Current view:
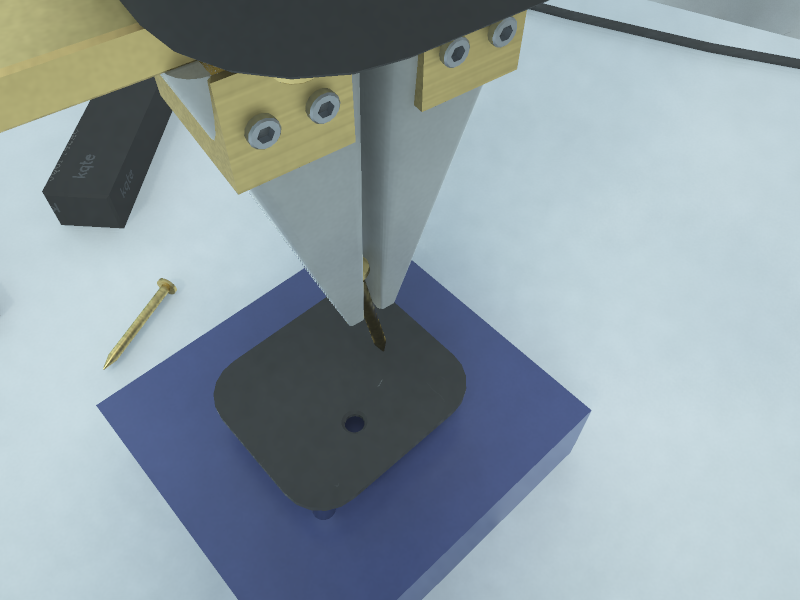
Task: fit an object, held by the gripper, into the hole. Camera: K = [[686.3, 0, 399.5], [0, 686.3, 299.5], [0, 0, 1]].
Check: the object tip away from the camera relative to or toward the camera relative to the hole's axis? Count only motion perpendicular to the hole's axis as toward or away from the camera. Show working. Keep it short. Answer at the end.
Bottom at [383, 350], hole at [354, 421]
Gap along the axis ≈ 0.2 mm
Pushed straight in, it lands at [383, 351]
Its miss has a component of 68.4 px away from the camera
Scale that way ≈ 4.05 px/mm
Offset = 68.4 / 4.05 = 16.9 mm
=> away

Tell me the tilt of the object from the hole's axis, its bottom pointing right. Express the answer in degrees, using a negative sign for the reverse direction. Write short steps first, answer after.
Bottom at [383, 350]
20 mm back along its center line: [365, 301]
If it were straight, that would be at [382, 297]
The difference has a component of 17.0 px left
At about 4.99 px/mm, that's 17.0 / 4.99 = 3.4 mm
Its top leans asin(3.4 / 20) = 10° that way, so its bottom points right
=> 10

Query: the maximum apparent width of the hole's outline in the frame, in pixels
20 px

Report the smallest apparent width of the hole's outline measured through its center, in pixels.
18 px

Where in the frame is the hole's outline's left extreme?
[344, 422]

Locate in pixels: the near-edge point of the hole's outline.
[354, 431]

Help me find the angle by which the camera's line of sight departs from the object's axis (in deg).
32 deg

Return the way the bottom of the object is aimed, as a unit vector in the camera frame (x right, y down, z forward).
[0.16, 0.56, 0.81]
